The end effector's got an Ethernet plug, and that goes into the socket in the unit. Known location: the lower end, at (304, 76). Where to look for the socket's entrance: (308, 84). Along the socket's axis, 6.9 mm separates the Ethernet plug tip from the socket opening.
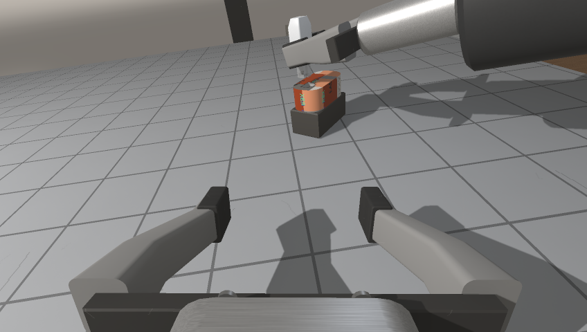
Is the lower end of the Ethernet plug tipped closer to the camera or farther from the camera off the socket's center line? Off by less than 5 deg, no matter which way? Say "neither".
neither
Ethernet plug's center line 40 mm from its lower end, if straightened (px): (300, 25)
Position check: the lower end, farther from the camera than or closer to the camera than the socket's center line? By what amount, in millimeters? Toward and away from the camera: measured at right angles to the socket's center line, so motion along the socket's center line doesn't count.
Unclear from this view: somewhere between 0.0 mm and 12.0 mm farther. I'd look again from closer, or from another side.
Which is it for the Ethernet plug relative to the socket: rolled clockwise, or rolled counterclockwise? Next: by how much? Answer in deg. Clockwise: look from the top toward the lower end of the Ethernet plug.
Can't tell exactly from this view: probably between 24 deg clockwise and 12 deg counterclockwise. A closer look or another angle would help.
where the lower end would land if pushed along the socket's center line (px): (305, 84)
